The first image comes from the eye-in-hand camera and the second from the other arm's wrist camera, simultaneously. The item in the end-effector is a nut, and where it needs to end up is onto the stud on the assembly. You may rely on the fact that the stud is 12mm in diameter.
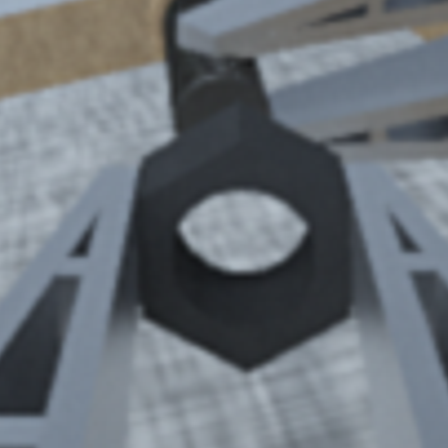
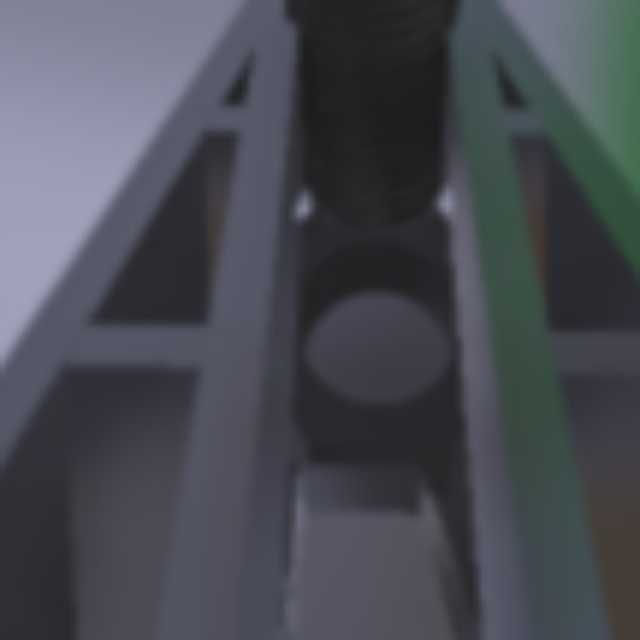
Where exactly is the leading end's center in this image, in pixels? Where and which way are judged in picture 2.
(377, 318)
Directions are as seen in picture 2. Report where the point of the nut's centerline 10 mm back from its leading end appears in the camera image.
(378, 369)
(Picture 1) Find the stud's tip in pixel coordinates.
(223, 122)
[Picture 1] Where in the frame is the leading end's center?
(242, 208)
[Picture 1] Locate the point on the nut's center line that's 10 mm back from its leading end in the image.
(243, 258)
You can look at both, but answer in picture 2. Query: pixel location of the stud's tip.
(374, 160)
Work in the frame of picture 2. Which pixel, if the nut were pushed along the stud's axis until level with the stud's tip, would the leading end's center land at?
(374, 162)
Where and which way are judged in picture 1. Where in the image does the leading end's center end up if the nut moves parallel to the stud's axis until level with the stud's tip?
(224, 122)
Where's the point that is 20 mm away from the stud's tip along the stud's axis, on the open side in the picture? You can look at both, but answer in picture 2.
(376, 302)
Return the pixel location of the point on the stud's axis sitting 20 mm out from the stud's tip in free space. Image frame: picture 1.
(238, 198)
